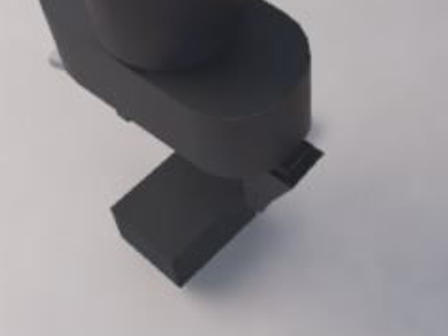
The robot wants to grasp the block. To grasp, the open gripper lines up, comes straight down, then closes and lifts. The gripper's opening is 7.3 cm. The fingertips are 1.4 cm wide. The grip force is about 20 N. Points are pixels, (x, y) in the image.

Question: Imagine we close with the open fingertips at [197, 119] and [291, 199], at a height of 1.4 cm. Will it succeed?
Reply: No.
